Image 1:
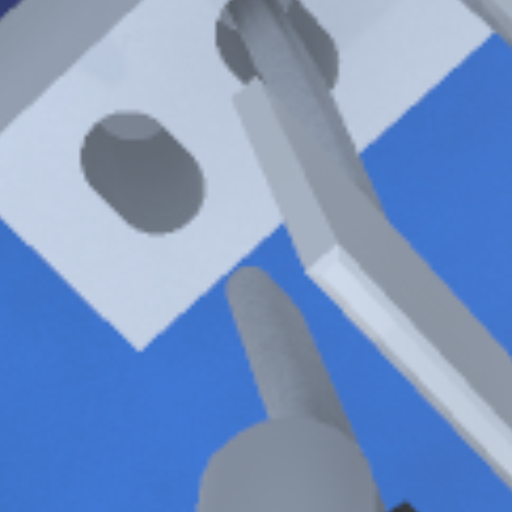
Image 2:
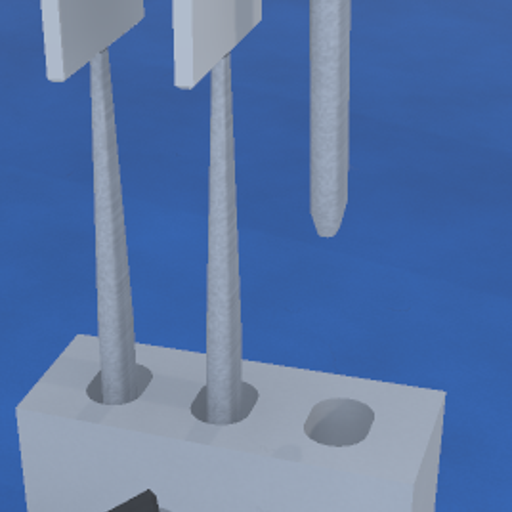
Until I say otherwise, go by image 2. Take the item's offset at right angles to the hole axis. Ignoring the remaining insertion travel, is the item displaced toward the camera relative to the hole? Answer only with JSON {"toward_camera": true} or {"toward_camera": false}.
{"toward_camera": false}

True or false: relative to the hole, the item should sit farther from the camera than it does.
False

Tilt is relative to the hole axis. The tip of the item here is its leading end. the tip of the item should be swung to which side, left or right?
left

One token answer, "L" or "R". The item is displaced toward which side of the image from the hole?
L

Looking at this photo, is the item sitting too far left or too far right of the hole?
It's sitting too far left.

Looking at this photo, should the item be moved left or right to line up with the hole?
It should be moved right.
